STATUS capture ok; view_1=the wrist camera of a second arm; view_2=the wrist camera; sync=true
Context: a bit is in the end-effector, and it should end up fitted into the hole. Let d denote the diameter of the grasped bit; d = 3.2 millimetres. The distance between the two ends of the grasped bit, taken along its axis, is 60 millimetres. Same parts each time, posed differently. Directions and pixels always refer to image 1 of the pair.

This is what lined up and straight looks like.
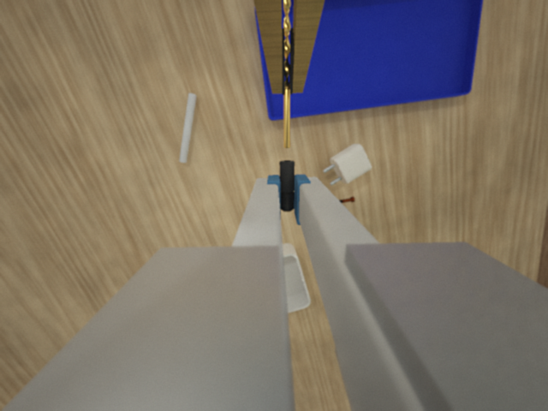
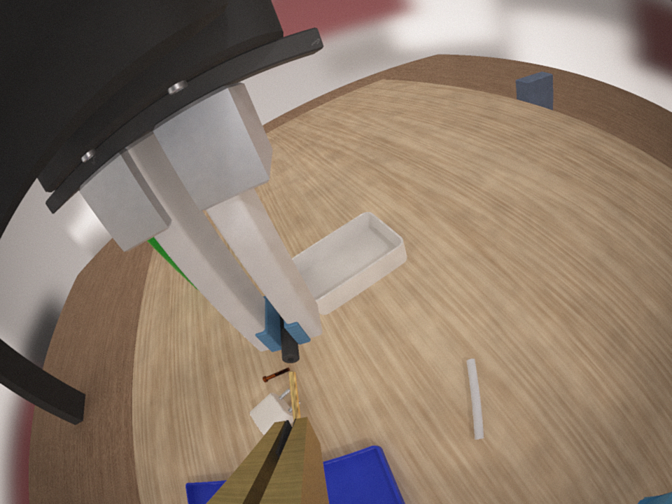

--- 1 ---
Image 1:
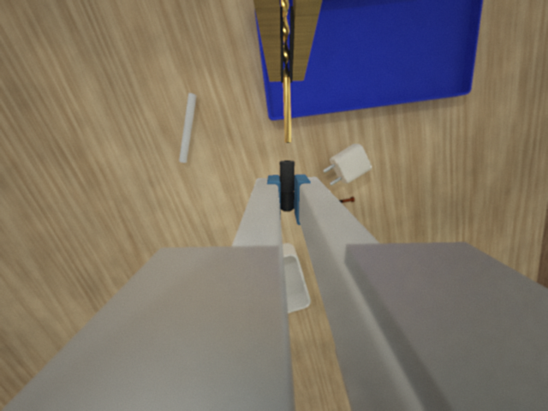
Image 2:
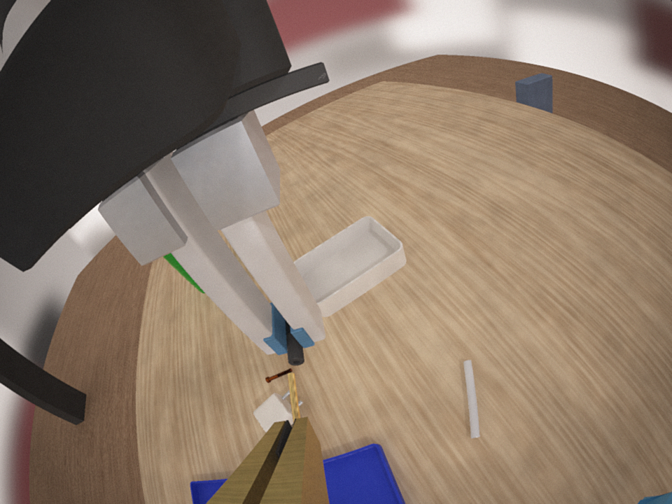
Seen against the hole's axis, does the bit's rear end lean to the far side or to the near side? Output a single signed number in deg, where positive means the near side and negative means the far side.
2
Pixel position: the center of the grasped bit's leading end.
x=288, y=142

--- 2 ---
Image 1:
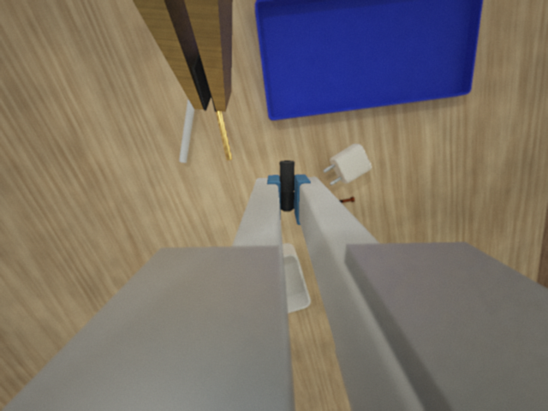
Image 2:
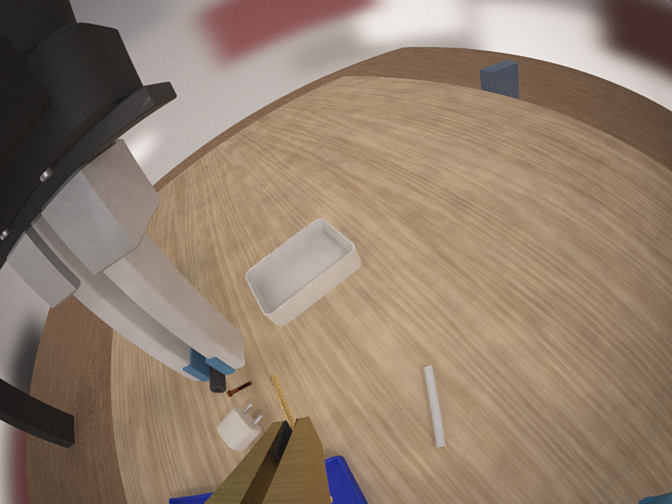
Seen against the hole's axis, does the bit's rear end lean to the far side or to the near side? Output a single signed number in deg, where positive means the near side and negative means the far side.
-4
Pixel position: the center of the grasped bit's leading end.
x=229, y=160

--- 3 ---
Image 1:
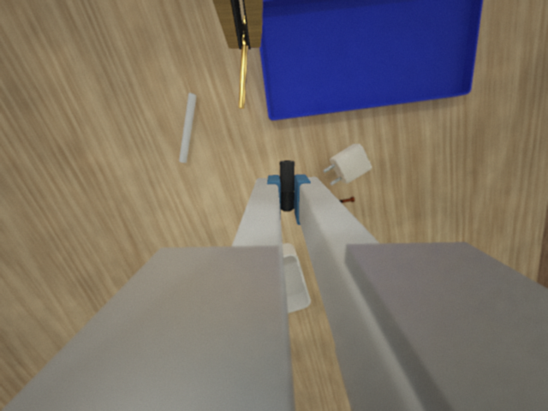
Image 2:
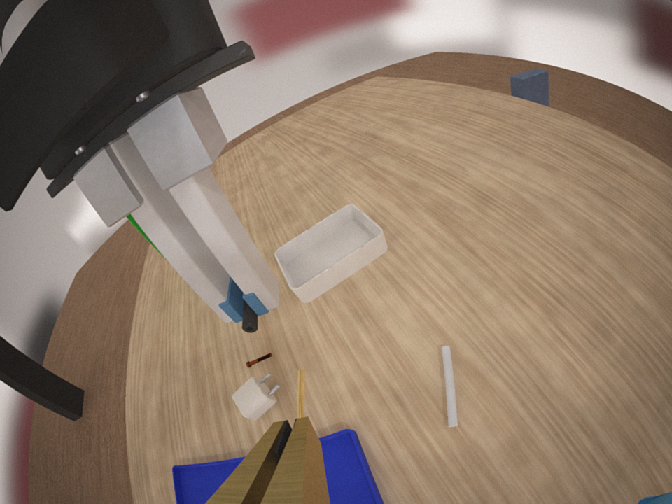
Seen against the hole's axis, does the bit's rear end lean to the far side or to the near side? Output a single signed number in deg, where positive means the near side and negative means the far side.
0
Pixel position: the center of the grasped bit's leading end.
x=241, y=108

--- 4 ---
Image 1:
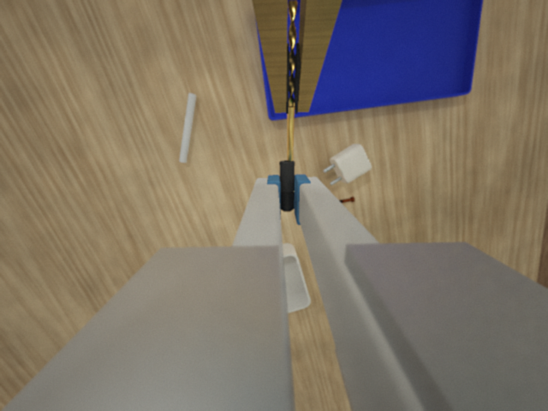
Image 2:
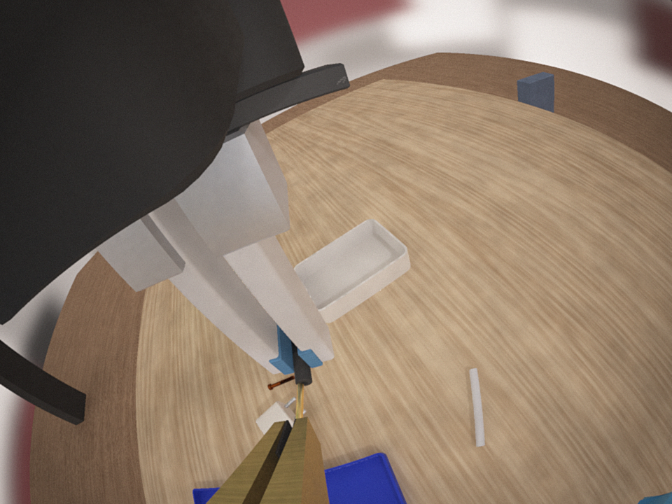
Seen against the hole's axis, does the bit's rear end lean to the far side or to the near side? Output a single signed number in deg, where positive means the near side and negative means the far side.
22
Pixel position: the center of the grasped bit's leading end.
x=290, y=160
